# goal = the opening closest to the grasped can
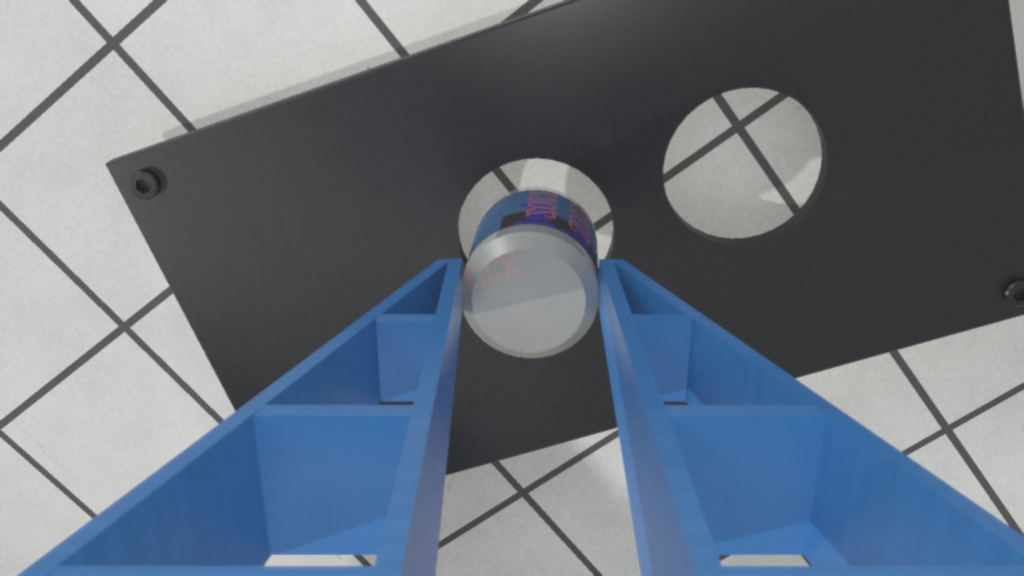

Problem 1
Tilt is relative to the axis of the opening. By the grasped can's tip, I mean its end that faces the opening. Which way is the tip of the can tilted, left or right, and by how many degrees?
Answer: Right, 3 degrees
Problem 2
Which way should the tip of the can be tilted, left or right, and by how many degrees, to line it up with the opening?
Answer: Left, 3 degrees
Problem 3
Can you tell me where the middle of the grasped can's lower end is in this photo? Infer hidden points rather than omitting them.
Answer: (536,240)
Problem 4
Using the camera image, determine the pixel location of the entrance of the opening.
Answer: (535,234)
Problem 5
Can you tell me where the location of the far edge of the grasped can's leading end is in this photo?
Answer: (536,285)
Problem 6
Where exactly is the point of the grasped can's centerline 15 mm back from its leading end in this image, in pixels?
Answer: (532,274)
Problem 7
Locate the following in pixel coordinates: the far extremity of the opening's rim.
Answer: (535,306)
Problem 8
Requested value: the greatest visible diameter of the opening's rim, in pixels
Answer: 157 px
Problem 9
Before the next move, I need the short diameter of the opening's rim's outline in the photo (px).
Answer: 146 px
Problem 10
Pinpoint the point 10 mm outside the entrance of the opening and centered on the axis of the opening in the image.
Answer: (535,255)
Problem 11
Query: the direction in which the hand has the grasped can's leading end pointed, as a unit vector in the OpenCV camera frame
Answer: [0.07, -0.40, 0.91]
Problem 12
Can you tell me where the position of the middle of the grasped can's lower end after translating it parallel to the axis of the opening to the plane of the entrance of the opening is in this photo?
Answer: (536,234)
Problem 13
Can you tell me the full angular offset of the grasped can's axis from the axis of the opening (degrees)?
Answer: 3°
